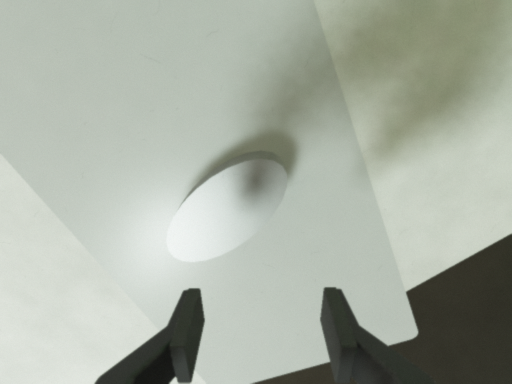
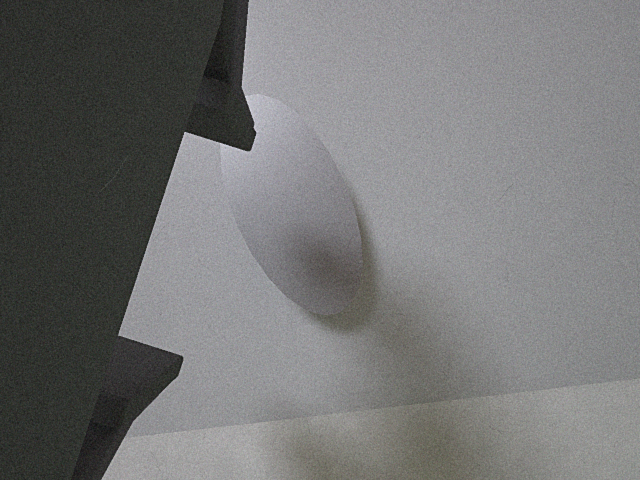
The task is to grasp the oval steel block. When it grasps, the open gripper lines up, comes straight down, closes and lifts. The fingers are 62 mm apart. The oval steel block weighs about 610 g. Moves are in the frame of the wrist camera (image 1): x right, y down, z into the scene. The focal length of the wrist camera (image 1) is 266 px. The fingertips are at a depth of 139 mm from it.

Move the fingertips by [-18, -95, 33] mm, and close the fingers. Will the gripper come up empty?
Yes
